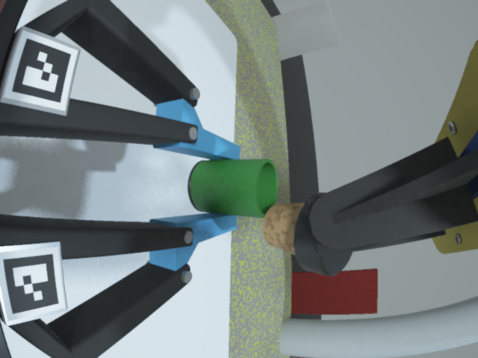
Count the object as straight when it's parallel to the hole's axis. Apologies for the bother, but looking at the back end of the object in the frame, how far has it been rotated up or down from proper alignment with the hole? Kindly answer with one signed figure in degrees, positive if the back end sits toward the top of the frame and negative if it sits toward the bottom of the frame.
-2°

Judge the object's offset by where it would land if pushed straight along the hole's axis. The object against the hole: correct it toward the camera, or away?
toward the camera

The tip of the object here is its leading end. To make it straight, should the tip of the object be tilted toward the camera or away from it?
The tip should be tilted 21° toward the camera.

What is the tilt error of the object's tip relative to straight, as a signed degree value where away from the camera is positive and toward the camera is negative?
+21°

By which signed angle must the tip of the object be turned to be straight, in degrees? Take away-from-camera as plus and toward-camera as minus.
-21°

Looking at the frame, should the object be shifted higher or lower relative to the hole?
Higher
